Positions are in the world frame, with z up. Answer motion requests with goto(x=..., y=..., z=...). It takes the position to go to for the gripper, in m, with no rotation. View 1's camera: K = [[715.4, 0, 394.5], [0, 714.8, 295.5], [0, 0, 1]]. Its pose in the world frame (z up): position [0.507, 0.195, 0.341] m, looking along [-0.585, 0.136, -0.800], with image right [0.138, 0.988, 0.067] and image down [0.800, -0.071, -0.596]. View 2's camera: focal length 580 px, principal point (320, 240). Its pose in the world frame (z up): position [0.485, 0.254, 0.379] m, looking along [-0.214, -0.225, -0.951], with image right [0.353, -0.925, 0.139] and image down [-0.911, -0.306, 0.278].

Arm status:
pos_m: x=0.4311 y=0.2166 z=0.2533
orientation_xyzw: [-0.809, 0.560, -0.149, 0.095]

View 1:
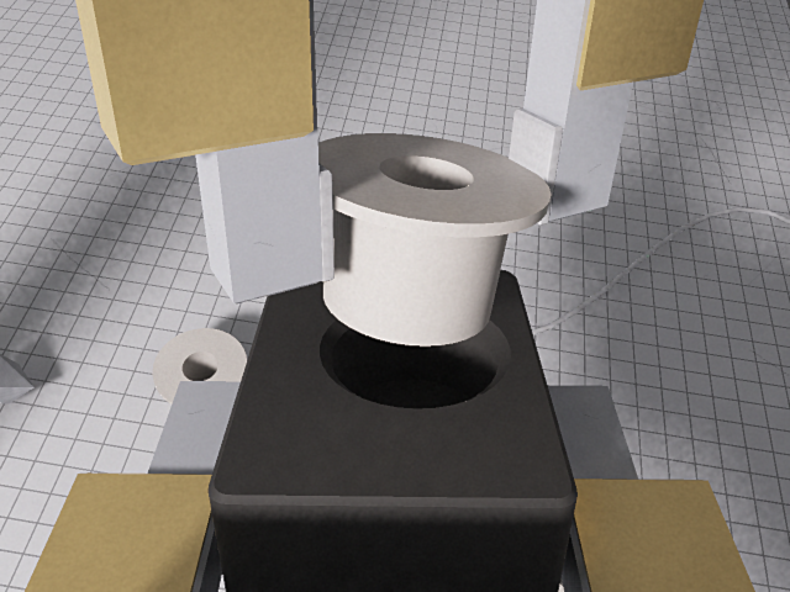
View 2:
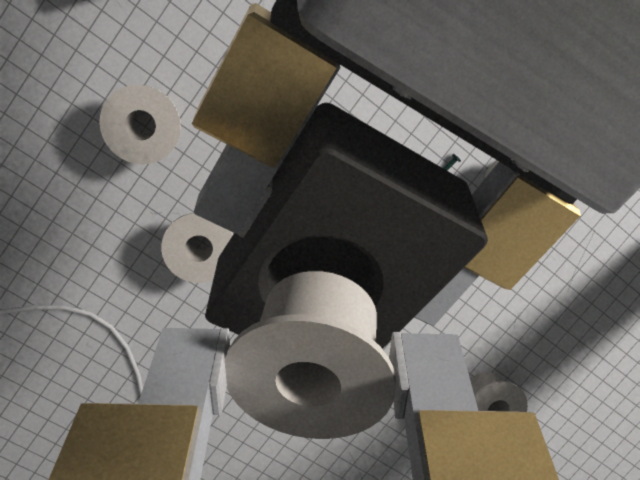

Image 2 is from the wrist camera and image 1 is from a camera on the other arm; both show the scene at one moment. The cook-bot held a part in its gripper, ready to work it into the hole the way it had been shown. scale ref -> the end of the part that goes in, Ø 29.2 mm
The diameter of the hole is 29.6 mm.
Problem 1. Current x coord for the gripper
0.4311

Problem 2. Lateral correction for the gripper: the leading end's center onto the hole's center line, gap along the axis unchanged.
goto(x=0.4337, y=0.2176, z=0.2544)
